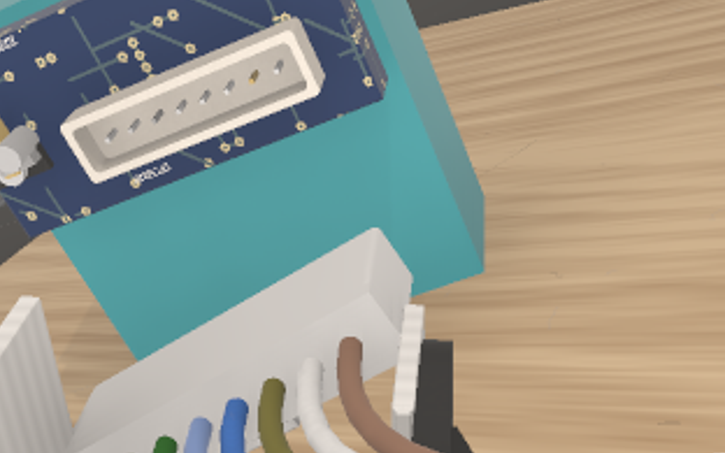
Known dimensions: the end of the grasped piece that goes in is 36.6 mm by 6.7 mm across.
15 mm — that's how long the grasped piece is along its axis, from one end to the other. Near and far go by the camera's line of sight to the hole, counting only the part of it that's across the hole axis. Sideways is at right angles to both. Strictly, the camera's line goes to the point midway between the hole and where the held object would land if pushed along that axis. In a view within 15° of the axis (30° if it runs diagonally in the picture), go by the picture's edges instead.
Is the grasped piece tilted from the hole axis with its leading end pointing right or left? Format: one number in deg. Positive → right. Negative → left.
0
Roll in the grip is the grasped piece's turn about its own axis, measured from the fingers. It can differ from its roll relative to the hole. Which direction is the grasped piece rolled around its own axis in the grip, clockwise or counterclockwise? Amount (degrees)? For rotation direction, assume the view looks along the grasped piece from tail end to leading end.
Counterclockwise, 32°
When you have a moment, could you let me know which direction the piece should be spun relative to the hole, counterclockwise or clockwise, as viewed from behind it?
Clockwise
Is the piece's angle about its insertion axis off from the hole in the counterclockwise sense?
Yes.
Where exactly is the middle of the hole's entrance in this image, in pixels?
[188, 110]
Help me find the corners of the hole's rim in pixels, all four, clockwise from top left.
[70, 131], [287, 41], [309, 88], [96, 174]
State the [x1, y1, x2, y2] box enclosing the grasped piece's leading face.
[92, 223, 415, 431]
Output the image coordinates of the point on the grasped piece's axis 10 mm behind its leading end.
[229, 388]
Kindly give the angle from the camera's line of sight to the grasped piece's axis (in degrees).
33°
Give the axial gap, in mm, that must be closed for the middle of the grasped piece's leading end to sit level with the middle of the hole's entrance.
66.0 mm
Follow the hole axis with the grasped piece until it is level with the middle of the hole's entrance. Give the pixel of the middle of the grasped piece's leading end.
[324, 111]
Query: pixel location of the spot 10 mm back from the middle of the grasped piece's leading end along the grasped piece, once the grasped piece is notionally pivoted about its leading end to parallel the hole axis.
[229, 388]
